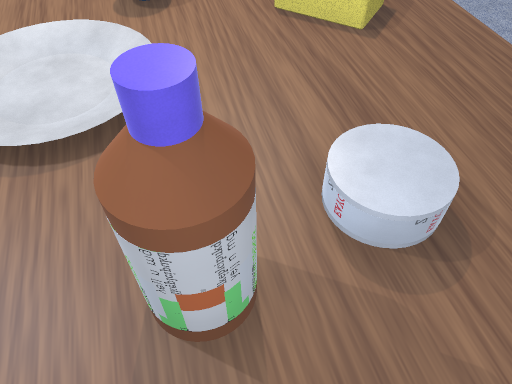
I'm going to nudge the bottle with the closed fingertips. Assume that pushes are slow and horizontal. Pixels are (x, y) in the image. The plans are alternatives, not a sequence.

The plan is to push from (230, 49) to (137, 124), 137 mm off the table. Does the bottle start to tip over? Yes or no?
Yes

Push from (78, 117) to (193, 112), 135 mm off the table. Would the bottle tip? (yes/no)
yes
